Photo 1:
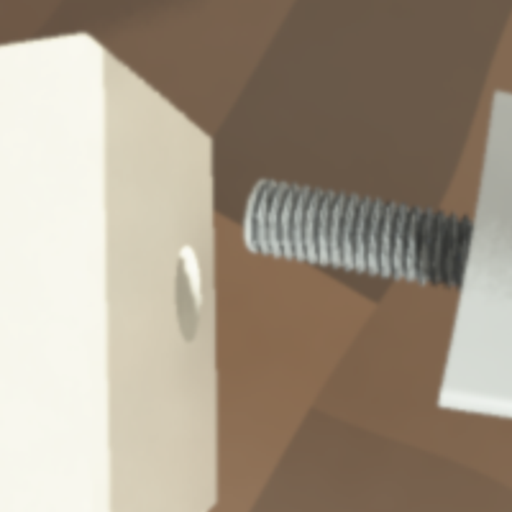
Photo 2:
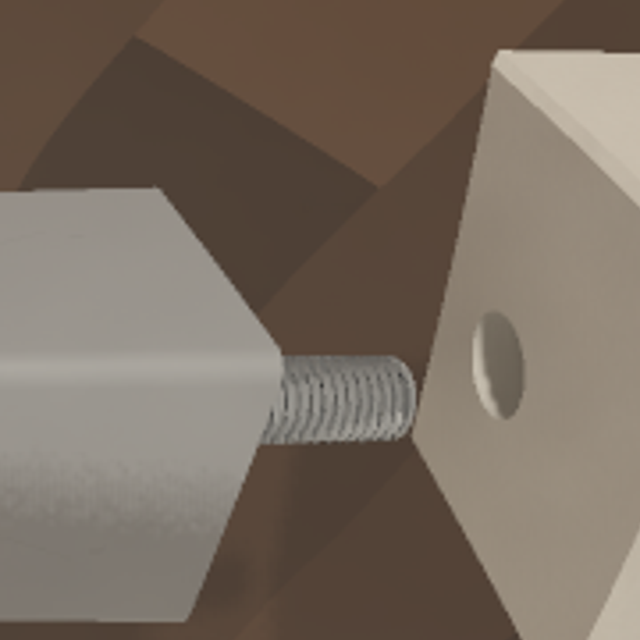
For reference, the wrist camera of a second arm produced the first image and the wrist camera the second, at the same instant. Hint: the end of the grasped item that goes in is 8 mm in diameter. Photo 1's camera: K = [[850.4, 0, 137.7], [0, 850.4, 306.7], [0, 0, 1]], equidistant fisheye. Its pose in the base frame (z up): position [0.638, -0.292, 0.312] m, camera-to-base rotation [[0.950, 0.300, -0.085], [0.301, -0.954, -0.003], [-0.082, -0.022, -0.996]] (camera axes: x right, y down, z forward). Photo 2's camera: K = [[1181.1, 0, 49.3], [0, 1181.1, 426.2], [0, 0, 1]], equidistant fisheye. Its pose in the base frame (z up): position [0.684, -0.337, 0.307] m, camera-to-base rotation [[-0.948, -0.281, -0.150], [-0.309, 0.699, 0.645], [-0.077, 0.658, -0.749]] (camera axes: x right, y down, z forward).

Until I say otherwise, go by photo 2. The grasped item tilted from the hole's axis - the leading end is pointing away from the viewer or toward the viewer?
away
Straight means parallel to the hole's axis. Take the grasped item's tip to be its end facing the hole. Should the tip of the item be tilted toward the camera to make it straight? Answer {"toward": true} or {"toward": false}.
{"toward": true}
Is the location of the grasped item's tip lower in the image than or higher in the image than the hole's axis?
lower
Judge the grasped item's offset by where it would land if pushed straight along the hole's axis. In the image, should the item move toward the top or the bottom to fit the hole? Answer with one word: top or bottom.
top
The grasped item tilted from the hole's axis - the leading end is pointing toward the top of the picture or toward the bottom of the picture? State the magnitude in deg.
down, 5°
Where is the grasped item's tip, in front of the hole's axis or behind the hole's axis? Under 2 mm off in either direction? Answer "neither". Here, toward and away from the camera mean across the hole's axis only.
behind
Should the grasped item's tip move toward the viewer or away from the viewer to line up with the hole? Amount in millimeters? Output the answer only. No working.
toward, 10.5 mm
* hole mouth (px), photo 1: (188, 294)
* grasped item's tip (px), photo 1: (257, 215)
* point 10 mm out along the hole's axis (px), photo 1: (289, 292)
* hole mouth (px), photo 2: (497, 365)
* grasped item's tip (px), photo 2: (392, 398)
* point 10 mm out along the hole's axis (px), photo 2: (393, 376)
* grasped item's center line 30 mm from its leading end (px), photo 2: (94, 401)
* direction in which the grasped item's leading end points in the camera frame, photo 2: [0.94, -0.02, 0.35]
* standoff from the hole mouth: 5.8 mm
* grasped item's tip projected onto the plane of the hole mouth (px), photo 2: (447, 392)
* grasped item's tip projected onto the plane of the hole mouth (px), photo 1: (203, 217)
